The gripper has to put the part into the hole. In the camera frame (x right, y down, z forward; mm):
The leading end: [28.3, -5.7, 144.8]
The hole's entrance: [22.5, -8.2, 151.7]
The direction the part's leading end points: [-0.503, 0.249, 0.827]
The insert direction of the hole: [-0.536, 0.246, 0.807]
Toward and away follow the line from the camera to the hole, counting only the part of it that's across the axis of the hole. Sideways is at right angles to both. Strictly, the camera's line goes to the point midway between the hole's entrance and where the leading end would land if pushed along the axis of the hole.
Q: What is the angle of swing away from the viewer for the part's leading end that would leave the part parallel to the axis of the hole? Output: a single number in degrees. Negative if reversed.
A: -2

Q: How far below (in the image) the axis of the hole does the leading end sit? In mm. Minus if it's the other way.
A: 4.6

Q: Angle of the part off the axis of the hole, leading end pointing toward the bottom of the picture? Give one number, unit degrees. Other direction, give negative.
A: 1
